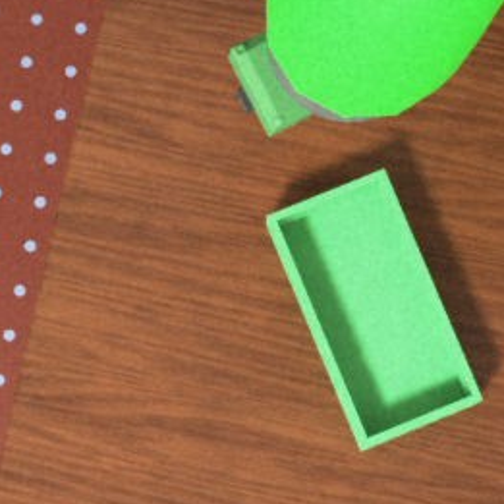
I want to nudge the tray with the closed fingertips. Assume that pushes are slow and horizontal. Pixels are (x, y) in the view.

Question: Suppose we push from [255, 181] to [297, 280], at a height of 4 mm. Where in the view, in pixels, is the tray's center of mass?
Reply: [372, 311]

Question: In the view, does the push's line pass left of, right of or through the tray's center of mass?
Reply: Left of it

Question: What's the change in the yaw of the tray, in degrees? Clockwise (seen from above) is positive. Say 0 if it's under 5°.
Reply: -13
